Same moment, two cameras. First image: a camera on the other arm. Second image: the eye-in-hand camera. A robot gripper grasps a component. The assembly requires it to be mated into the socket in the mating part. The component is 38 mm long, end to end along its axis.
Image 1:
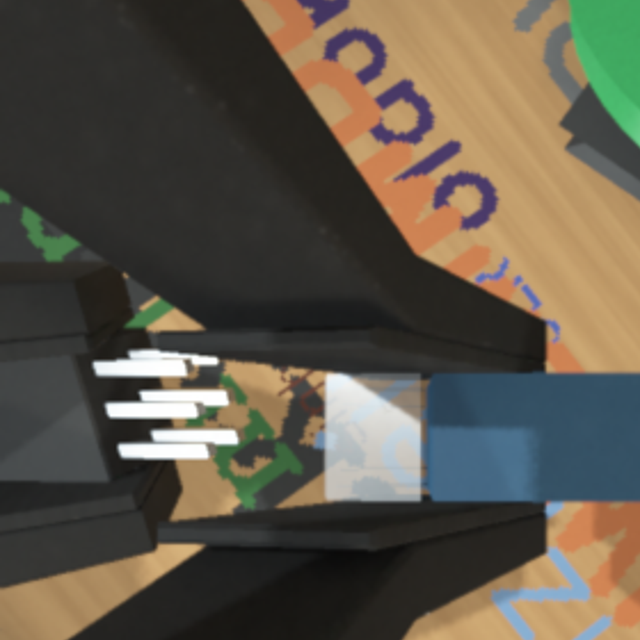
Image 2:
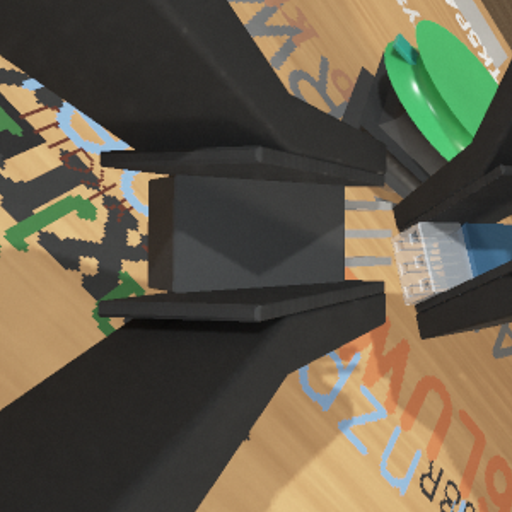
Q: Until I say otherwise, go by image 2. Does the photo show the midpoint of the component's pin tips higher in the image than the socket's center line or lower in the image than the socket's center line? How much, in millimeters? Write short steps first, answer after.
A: Leading end at (381, 233), socket at (411, 264)
Gap along the axis ≈ 12.0 mm
Pushed straight in, it lands at (429, 233)
Its miss has a component of 30.1 px toward the top of the picture
Scale that way ≈ 4.82 px/mm
Offset = 30.1 / 4.82 = 6.2 mm
Answer: 6.2 mm higher

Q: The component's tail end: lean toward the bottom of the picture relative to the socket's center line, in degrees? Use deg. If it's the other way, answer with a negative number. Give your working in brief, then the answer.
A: Leading end at (381, 233)
30 mm back along its center line: (216, 233)
If it were straight, that would be at (219, 232)
The difference has a component of 0.8 px toward the bottom of the picture
At about 6.57 px/mm, that's 0.8 / 6.57 = 0.1 mm
Its tail end leans asin(0.1 / 30) = 0° that way
Answer: 0

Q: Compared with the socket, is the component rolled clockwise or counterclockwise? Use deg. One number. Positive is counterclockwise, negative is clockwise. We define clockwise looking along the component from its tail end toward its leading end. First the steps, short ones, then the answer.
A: Across its leading end, its midline runs from (380, 264) to (381, 202)
Matched to the socket, that would run from (387, 262) to (375, 204)
So it's rolled about 19° clockwise
Answer: -19

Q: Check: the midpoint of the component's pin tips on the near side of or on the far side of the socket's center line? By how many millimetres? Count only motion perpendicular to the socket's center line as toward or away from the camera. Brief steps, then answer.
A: Image 2: leading end at (381, 233), socket at (411, 264)
Image 1: leading end at (215, 402), socket at (347, 437)
Let g be the gap along the axis, d the offset away from image 2's camera, and s the offset downward in image 2
s ≈ -6.2 mm
In image 2 it looks 5.4 mm out along the axis: 0.77 g + 0.64 d + 0.02 s = 5.4
In image 1 it looks 14.1 mm out along the axis: 0.87 g - 0.48 d - 0.15 s = 14.1
Solving: g = 12.0 mm, d = -5.8 mm
Answer: 5.8 mm to the near side

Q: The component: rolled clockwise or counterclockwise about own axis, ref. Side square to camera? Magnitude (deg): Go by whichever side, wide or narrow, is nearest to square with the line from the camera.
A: 0°

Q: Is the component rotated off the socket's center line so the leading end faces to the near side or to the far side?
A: near side

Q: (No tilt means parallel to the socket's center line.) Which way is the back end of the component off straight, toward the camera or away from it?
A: Away from the camera, by 2°.
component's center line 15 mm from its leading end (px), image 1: (101, 402)
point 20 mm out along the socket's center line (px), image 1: (198, 437)
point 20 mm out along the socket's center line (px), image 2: (326, 267)
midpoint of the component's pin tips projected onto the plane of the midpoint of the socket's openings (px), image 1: (312, 401)
